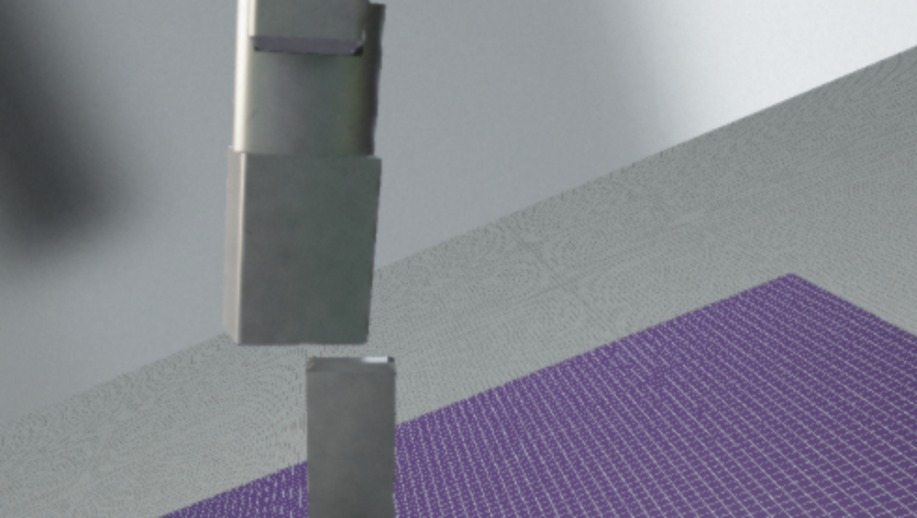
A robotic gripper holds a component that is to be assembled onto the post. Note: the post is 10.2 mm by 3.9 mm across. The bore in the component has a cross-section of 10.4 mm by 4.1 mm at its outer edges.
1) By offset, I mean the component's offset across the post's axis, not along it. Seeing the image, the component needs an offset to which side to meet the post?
The right
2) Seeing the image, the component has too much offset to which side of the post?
The left
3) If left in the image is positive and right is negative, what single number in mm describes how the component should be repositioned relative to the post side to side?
-6.5 mm
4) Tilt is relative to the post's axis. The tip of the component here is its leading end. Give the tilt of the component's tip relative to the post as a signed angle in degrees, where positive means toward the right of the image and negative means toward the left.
-4°
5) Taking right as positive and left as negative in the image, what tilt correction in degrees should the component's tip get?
4°
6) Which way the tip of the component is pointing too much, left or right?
It points too much to the left.
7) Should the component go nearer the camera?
Yes
